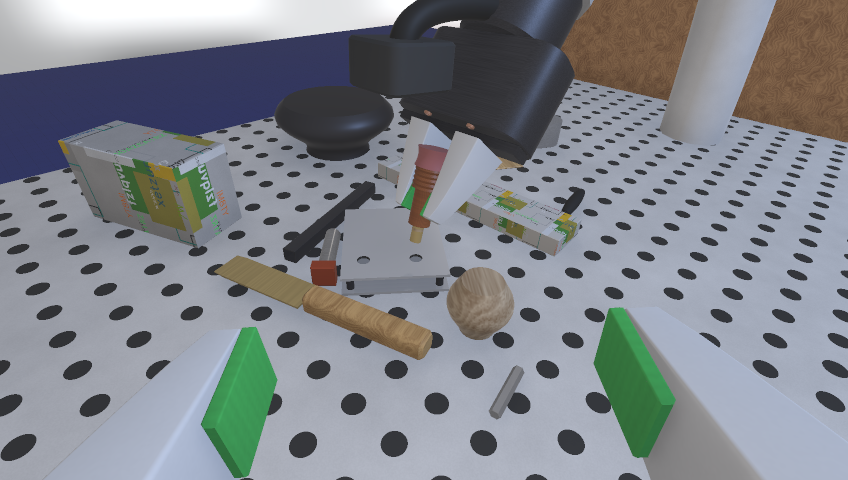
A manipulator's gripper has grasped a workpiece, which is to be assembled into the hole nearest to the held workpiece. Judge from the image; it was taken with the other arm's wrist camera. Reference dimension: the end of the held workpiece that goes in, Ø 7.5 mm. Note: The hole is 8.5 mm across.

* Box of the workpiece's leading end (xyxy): [409, 238, 420, 243]
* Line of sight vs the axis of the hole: 52°
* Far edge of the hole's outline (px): (416, 254)
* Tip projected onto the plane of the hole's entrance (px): (414, 256)
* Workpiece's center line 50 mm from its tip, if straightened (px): (417, 170)
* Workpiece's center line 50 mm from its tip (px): (431, 165)

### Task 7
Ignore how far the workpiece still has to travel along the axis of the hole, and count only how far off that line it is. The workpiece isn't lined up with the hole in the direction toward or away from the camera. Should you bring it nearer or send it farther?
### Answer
Nearer

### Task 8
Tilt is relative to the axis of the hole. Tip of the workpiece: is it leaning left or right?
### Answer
Left.

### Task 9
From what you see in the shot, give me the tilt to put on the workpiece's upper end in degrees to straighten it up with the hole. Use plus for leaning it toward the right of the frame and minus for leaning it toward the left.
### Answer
-10°

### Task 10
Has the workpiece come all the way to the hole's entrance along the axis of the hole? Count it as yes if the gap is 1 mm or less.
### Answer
No
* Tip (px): (415, 241)

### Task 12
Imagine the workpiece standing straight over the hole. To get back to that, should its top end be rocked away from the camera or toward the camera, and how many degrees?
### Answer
Toward the camera, 15 degrees.

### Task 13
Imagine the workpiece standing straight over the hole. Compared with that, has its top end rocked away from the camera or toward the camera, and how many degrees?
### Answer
Away from the camera, 15 degrees.
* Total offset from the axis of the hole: 2.0 mm
